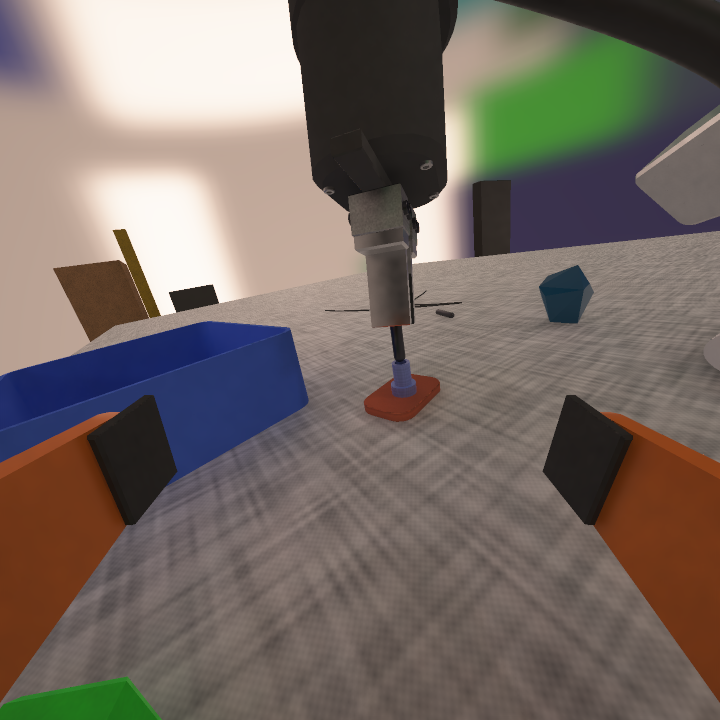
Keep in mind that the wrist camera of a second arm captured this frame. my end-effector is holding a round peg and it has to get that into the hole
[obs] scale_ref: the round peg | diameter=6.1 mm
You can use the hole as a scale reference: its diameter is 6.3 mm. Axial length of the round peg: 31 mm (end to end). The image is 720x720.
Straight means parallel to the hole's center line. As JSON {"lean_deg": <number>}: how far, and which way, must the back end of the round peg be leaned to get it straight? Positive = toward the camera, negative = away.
{"lean_deg": 8.1}
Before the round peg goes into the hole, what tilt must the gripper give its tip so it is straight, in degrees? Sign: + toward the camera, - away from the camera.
-8.1°
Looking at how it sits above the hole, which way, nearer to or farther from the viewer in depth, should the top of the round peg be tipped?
Toward the viewer
